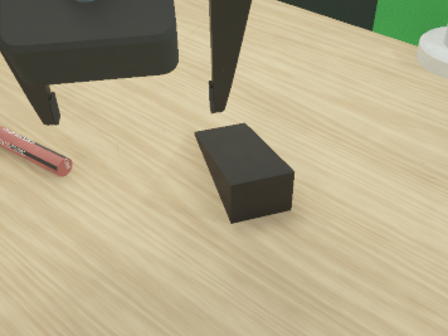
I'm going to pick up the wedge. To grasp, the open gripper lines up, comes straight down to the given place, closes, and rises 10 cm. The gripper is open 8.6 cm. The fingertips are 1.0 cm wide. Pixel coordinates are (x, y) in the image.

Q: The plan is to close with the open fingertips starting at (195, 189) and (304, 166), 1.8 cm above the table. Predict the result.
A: It's held firmly, and lifts cleanly.
